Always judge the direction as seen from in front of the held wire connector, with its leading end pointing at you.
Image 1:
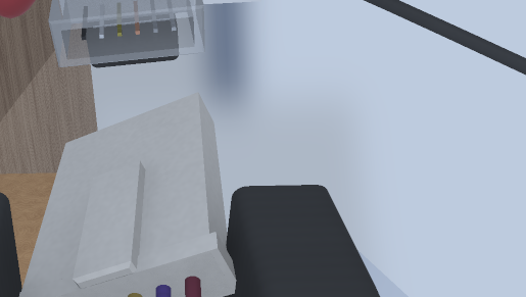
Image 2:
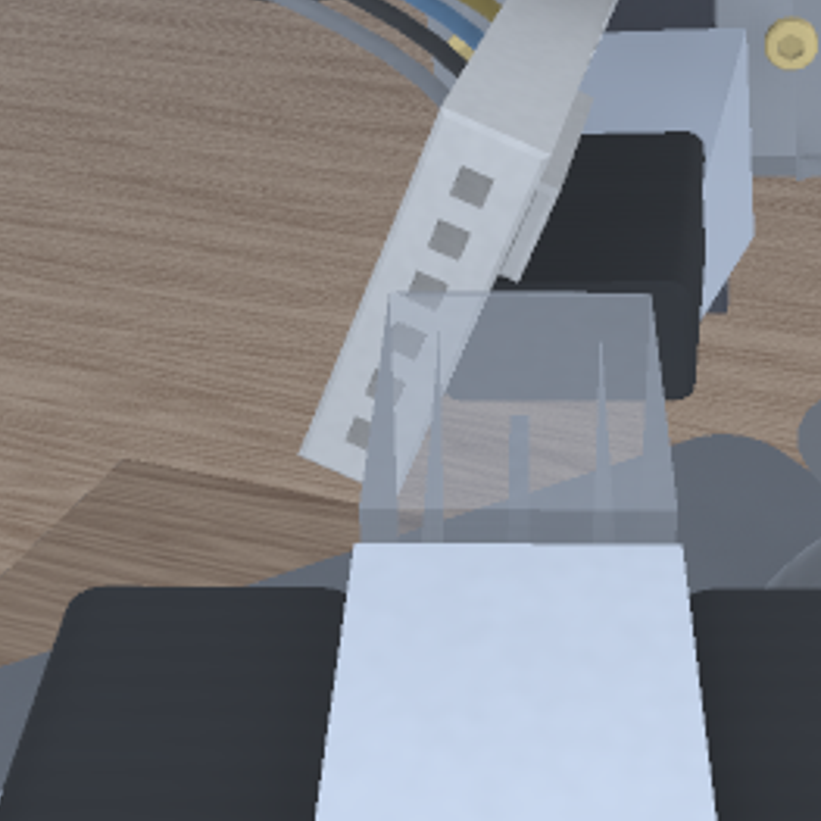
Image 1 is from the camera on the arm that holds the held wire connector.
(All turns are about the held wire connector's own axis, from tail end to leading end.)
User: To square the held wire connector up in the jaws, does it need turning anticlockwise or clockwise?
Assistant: Anticlockwise
